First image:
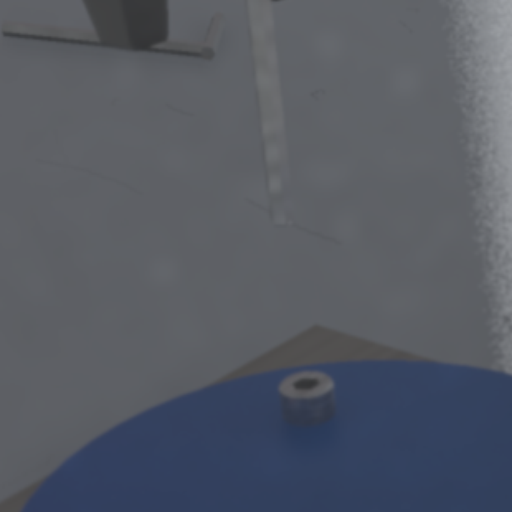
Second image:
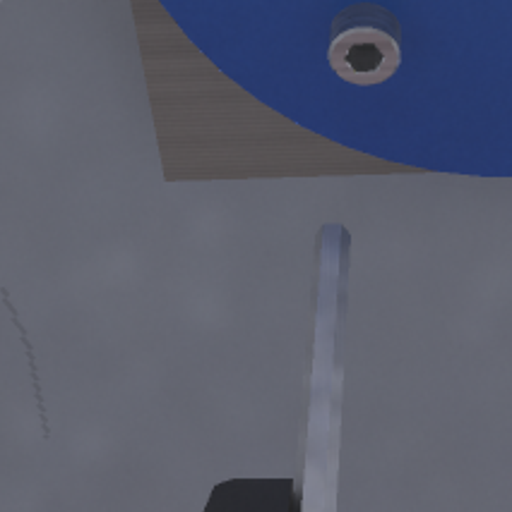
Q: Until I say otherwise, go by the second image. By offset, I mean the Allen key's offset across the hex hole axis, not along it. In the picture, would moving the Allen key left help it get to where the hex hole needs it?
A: No

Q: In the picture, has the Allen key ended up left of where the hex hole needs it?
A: Yes

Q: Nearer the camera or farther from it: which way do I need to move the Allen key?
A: Nearer the camera.
